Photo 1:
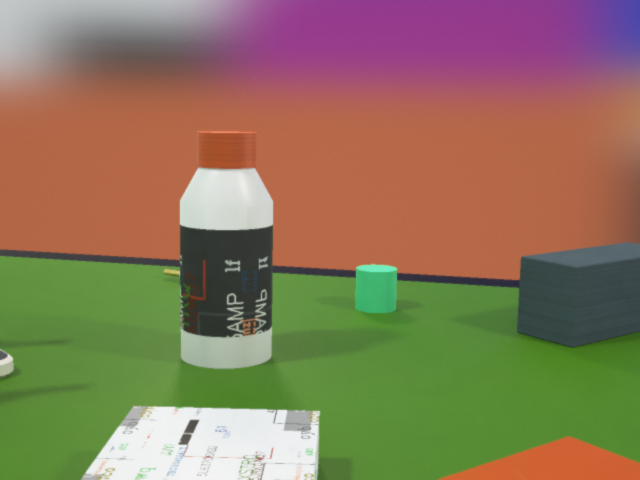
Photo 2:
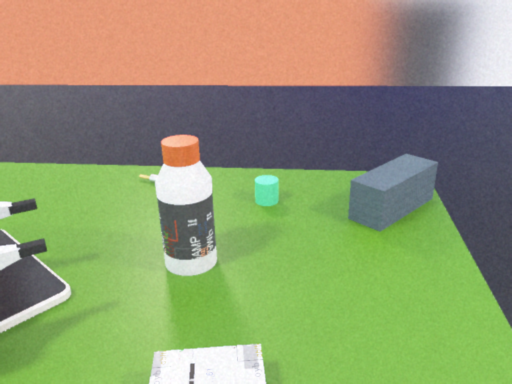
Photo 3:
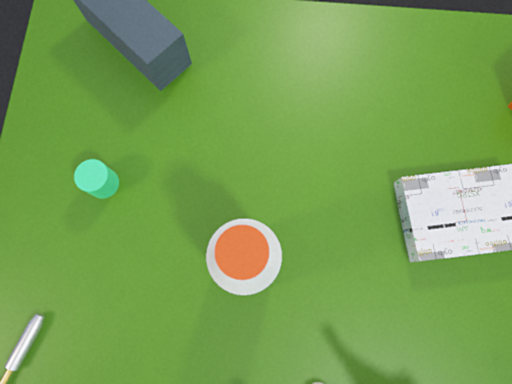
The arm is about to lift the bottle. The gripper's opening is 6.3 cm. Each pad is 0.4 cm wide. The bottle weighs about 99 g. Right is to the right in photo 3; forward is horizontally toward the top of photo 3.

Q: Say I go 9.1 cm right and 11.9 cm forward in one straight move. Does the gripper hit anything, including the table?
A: No.
